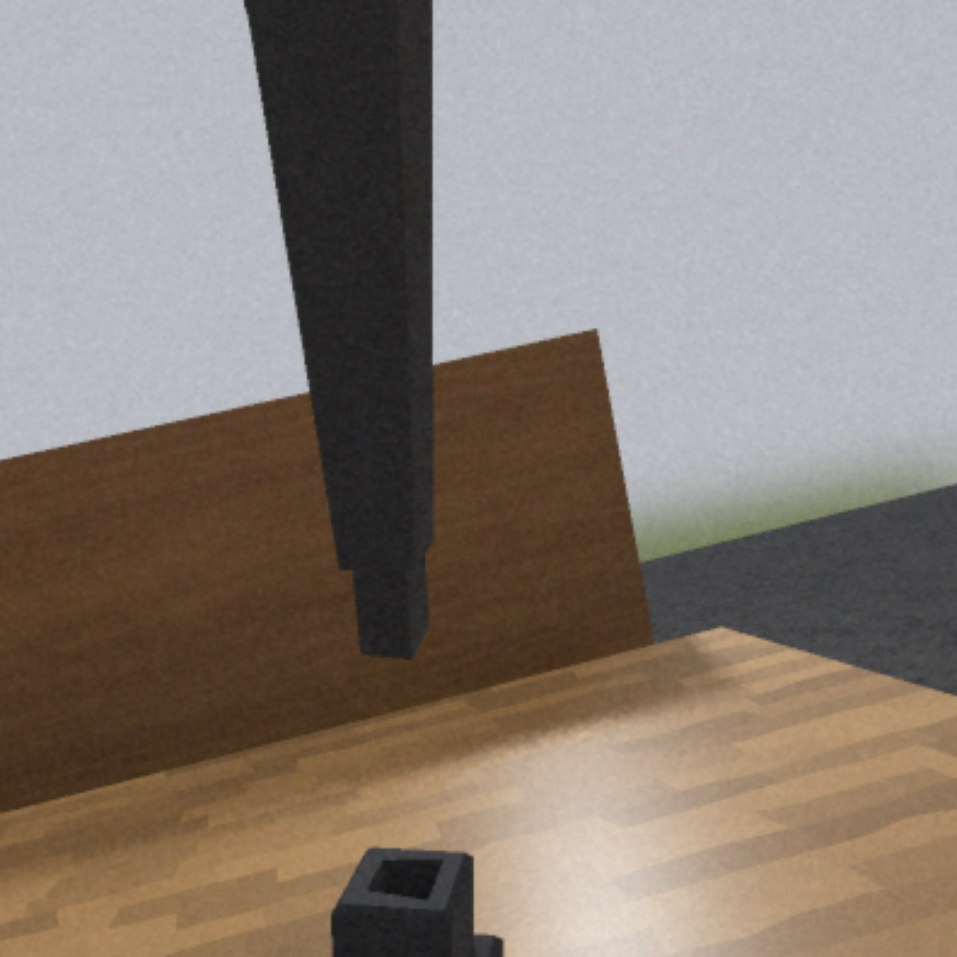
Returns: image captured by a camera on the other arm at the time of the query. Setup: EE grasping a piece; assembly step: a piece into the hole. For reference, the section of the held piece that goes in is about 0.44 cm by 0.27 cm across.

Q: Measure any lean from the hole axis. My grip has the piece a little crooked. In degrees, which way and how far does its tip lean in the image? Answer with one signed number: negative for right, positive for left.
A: -3°

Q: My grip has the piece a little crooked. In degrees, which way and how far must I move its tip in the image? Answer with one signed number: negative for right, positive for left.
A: 3°

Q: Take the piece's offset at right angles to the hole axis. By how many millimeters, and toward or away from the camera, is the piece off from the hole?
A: 1.2 mm away from the camera.

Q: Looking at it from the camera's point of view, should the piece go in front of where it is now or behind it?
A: front

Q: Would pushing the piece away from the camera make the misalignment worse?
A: Yes

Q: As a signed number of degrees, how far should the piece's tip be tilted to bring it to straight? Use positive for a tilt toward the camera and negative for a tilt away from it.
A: +8°

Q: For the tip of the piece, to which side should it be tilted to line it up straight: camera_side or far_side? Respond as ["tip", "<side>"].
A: ["tip", "camera_side"]
